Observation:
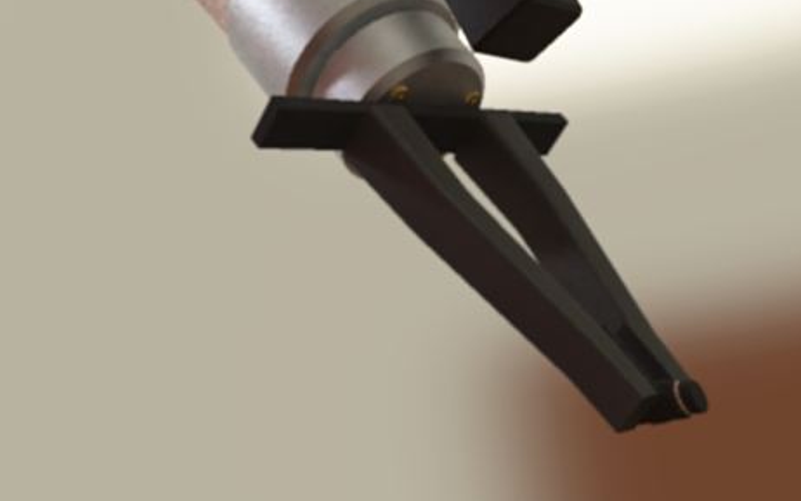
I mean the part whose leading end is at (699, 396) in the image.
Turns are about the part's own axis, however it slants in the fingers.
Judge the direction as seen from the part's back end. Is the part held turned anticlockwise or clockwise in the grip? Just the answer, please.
Clockwise
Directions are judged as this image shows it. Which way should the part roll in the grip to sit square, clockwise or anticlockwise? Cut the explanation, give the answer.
Clockwise
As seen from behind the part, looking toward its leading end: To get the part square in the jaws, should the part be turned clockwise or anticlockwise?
Anticlockwise
